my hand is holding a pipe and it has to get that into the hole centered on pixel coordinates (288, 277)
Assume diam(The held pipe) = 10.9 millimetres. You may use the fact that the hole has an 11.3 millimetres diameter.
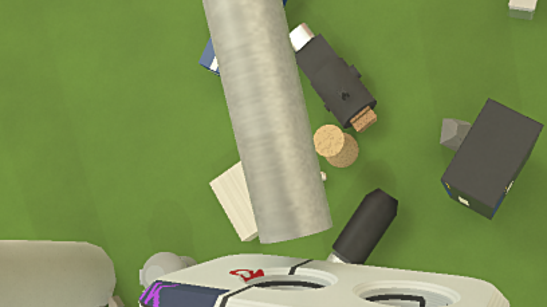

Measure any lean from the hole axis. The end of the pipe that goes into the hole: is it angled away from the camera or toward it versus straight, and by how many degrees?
Toward the camera, 3°
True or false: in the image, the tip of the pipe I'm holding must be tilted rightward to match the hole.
False
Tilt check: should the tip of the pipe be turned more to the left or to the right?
left
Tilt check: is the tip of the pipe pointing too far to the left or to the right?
right
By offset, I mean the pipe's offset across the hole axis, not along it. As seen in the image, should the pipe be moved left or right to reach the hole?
Left
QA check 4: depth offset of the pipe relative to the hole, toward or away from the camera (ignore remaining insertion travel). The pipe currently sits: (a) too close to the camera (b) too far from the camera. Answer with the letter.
b
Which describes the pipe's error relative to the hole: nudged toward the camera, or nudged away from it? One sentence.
It's nudged away from the camera.
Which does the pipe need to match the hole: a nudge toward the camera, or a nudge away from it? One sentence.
It needs a nudge toward the camera.
